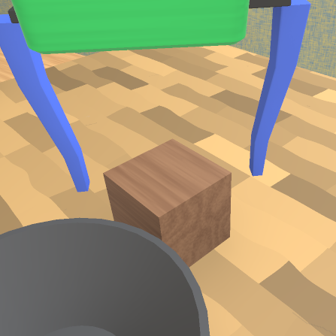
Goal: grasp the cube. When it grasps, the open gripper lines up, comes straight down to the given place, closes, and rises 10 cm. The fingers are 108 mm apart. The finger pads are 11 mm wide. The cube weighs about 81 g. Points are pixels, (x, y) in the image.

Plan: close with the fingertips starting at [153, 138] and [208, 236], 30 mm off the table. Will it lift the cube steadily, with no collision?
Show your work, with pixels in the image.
Way in: clear.
The fingers overlap it by 21 mm from their tips.
Width at the pads: 57 mm
Once gripped, the pads press on it about 10° from head-on.
Weight: about 81 g
Center of mass: [170, 206], 12 mm horizontally from the middle of where it's gripped
The pads can hold that.
Answer: Yes
